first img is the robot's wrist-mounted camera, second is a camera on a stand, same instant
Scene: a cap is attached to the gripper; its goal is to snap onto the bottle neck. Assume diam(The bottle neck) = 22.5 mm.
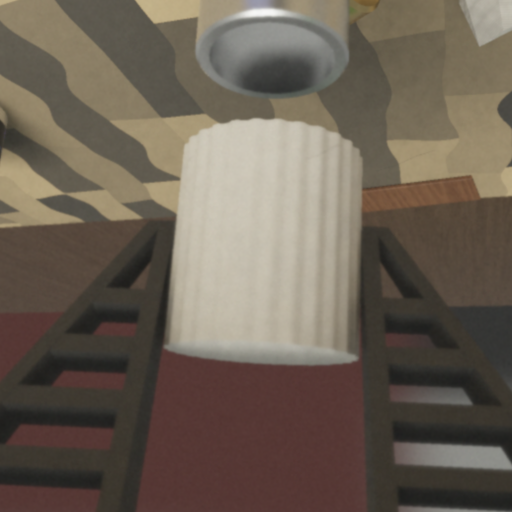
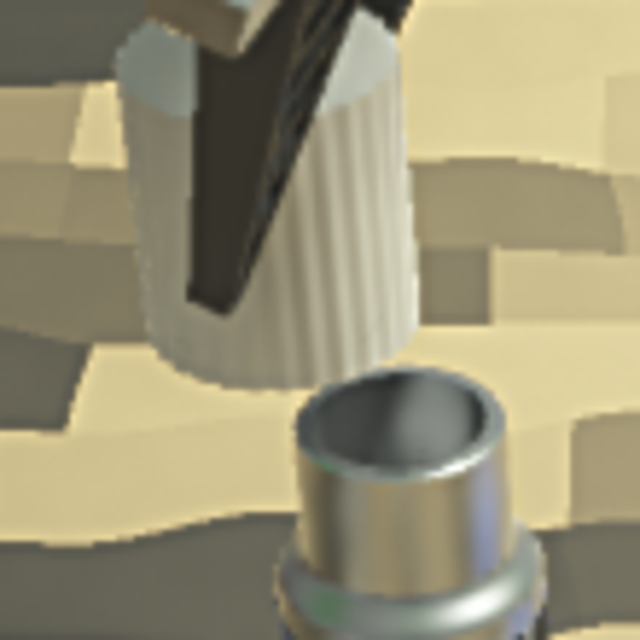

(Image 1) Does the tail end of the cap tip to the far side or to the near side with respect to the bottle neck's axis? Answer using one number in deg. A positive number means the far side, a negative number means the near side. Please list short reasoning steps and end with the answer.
If it were straight, the cap would be seen about 66° from end-on
It's seen about 66° from end-on
Its tail end leans 66 - 66 = 0°
Final answer: 0
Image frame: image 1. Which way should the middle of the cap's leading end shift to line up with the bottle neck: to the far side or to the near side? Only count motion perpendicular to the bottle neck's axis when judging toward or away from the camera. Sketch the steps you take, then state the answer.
Image 1: leading end at x=272, y=159, bottle neck at x=271, y=61
Image 2: leading end at x=283, y=321, bottle neck at x=399, y=419
Let g be the gap along the axis, d the offset away from image 1's camera, and s the offset to the right in image 1
s ≈ 0.8 mm
In image 1 it looks 15.1 mm out along the axis: 0.84 g + 0.54 d = 15.1
In image 2 it looks -11.1 mm across the axis (right is positive): -0.91 d - 0.4 s = -11.1
Solving: g = 10.4 mm, d = 11.8 mm
Final answer: Near side
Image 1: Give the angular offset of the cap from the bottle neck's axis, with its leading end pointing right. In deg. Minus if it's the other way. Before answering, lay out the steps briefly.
Leading end at x=272, y=159
30 mm back along its center line: x=261, y=349
If it were straight, that would be at x=264, y=349
The difference has a component of 2.8 px left
At about 6.86 px/mm, that's 2.8 / 6.86 = 0.4 mm
Its tail end leans asin(0.4 / 30) = 1° that way, so its leading end points right
Final answer: 1
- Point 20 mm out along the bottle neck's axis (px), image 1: x=265, y=188
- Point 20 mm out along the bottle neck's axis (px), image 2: x=387, y=255
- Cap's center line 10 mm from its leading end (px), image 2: x=275, y=237
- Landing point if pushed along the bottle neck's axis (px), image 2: x=291, y=405
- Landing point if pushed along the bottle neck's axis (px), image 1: x=275, y=102
